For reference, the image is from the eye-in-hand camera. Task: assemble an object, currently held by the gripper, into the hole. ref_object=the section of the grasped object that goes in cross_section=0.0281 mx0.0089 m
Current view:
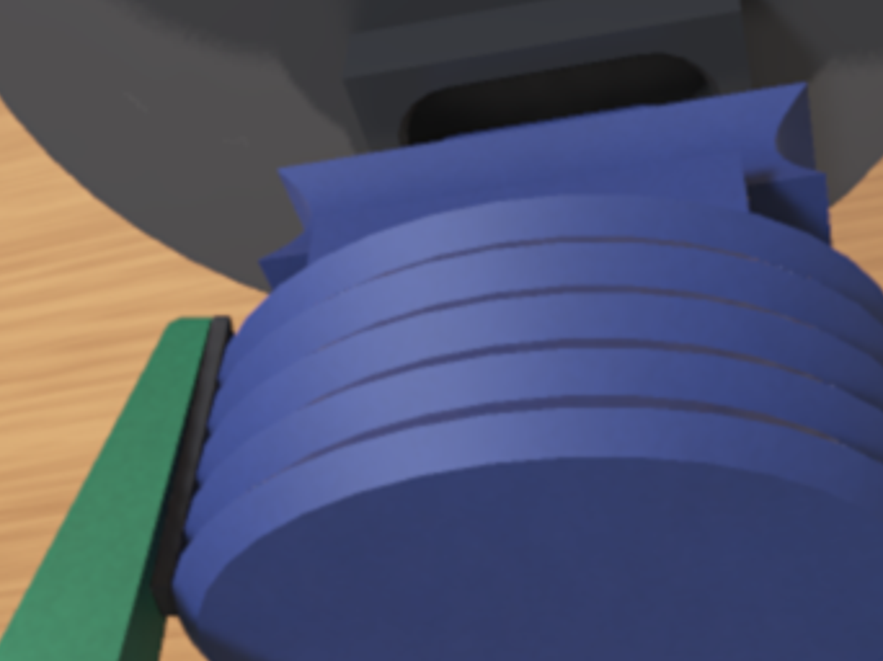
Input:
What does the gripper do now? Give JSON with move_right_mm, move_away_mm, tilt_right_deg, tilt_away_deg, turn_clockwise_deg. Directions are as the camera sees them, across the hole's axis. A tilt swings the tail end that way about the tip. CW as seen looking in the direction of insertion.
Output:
{"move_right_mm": 0.2, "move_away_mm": 0.8, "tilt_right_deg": 0, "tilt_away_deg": 0, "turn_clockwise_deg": 0}
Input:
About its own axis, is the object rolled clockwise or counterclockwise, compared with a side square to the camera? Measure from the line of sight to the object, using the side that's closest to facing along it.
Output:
counterclockwise
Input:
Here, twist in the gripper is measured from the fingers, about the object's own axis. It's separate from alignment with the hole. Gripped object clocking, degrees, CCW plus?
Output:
+12°
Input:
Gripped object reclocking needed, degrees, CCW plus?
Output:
-12°
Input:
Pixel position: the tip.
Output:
(556, 153)
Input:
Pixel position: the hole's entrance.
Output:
(558, 126)
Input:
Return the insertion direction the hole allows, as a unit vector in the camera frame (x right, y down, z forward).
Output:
[0.00, -0.71, 0.70]
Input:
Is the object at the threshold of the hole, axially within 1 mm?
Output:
no
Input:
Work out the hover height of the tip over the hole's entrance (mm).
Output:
5 mm
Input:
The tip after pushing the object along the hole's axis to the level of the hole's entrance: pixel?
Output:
(556, 120)
